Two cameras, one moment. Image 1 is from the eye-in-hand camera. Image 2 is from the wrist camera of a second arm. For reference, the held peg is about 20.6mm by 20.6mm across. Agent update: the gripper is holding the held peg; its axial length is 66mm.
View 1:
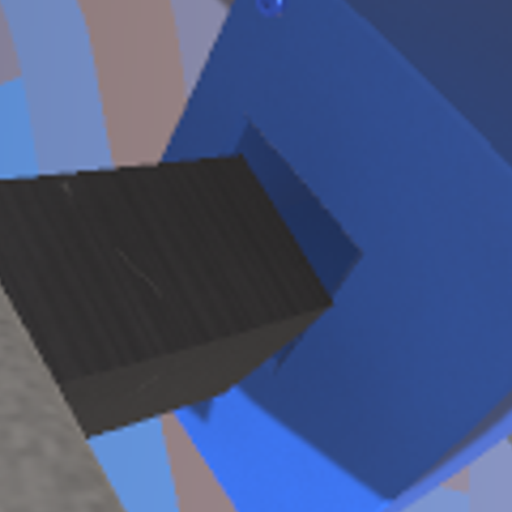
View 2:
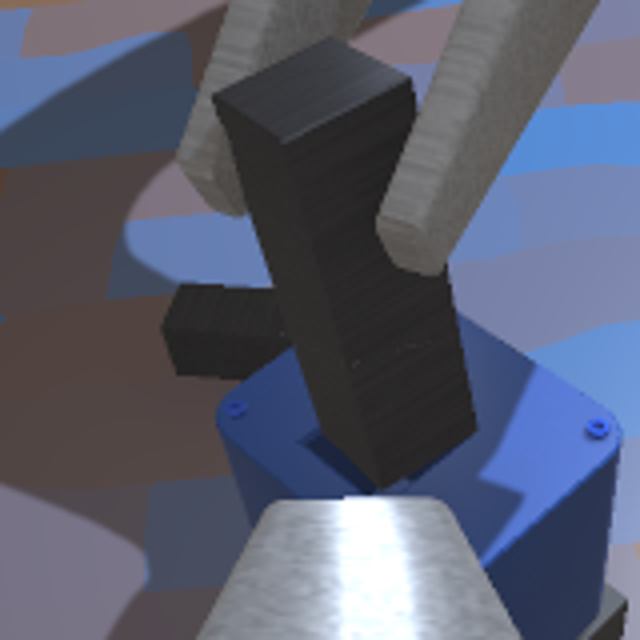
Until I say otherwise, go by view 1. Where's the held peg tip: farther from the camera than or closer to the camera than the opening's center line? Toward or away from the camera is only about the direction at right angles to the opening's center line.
farther

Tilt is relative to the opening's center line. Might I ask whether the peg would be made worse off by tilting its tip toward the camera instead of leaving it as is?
No

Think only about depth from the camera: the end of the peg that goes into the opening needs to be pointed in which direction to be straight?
Toward the camera

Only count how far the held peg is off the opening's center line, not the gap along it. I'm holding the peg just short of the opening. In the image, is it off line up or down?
down

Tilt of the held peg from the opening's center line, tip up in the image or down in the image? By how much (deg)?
down, 4 deg

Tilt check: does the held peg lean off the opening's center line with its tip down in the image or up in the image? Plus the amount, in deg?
down, 4 deg

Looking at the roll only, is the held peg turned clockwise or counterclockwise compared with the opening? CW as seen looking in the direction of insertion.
clockwise

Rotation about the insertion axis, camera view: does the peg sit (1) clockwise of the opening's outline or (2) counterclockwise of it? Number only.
1

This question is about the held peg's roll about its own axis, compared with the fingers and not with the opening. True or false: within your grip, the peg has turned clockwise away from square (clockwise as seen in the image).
True

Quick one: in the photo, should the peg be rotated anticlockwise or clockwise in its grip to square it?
It should be rotated anticlockwise in its grip.
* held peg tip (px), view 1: (237, 277)
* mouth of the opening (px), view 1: (259, 246)
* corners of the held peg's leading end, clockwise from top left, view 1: (244, 153), (336, 303), (226, 393), (151, 254)
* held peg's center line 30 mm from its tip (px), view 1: (39, 321)
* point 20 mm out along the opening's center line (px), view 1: (129, 289)
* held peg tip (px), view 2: (398, 433)
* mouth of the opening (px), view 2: (383, 439)
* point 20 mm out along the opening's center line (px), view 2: (372, 362)
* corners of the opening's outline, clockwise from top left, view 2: (303, 442), (386, 379), (464, 436), (381, 504)
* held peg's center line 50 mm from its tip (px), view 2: (334, 187)
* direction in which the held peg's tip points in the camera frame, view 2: [0.19, 0.66, 0.73]
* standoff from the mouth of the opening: 3.1 mm
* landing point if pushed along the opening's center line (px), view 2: (400, 444)
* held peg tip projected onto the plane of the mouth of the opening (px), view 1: (255, 270)
